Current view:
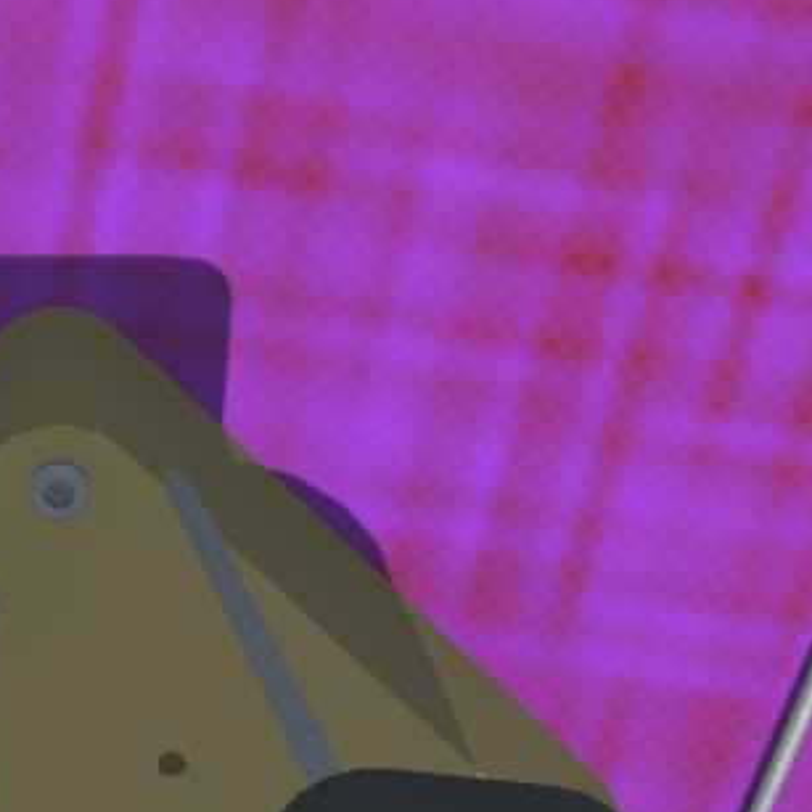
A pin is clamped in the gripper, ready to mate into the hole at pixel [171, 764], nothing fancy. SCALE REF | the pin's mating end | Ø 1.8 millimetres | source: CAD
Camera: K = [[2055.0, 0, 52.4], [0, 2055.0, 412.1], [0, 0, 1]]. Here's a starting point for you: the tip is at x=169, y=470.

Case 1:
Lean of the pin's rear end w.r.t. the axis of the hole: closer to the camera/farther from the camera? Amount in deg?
1 degree closer

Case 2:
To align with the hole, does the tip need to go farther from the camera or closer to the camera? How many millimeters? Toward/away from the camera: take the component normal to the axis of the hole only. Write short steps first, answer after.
Tip at x=169, y=470, hole at x=171, y=764
Gap along the axis ≈ 7.0 mm
Pushed straight in, it lands at x=165, y=432
Its miss has a component of 330.0 px closer to the camera
Scale that way ≈ 11.8 px/mm
Offset = 330.0 / 11.8 = 28.0 mm
Answer: 28.0 mm farther
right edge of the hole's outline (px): x=186, y=762
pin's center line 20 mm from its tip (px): x=229, y=588
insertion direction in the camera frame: [0.00, -0.36, 0.93]
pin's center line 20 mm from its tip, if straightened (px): x=186, y=597
